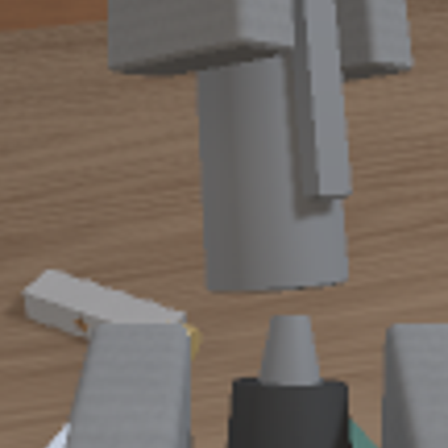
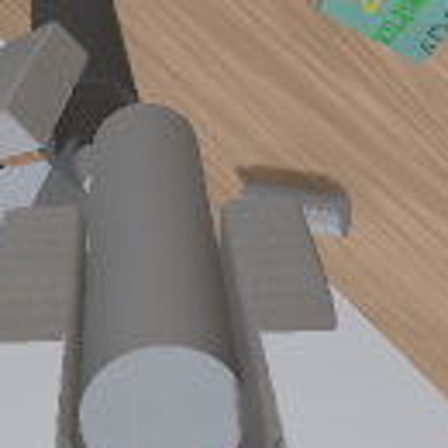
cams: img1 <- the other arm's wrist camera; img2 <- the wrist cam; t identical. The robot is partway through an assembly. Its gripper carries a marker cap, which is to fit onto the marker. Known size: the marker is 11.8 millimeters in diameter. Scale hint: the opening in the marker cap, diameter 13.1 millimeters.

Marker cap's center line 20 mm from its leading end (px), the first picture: (265, 95)
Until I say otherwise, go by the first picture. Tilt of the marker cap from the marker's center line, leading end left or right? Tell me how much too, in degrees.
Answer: Right, 5 deg
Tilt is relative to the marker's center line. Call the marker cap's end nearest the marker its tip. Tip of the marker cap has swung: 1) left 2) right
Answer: 2
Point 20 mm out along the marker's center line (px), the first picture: (291, 104)
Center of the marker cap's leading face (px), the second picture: (145, 150)
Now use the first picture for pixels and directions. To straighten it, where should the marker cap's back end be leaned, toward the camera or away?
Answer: It should be leaned away from the camera.
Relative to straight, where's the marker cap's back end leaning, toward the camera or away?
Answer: It's leaning toward the camera.
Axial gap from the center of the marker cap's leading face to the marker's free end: 0.26 cm
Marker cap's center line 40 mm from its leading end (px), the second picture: (162, 401)
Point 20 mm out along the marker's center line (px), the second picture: (110, 289)
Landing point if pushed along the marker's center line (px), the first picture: (277, 311)
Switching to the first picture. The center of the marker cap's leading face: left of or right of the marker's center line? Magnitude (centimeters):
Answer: Left, 0.13 cm
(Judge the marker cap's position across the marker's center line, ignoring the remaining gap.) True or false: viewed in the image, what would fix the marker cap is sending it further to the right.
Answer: True
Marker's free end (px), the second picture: (96, 184)
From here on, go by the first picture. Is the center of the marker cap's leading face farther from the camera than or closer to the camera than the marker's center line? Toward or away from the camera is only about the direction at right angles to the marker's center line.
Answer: Farther
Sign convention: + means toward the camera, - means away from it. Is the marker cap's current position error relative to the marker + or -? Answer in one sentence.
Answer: The error is -.
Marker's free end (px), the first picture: (290, 315)
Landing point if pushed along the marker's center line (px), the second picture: (143, 139)
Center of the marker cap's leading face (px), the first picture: (277, 285)
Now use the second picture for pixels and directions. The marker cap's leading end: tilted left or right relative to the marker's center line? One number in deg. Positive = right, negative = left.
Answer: 6
